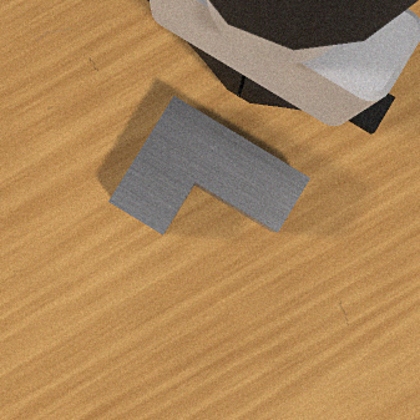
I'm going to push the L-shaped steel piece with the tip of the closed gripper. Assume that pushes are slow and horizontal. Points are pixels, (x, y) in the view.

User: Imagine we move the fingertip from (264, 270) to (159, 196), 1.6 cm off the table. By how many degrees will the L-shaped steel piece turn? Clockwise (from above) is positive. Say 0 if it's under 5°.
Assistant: 25
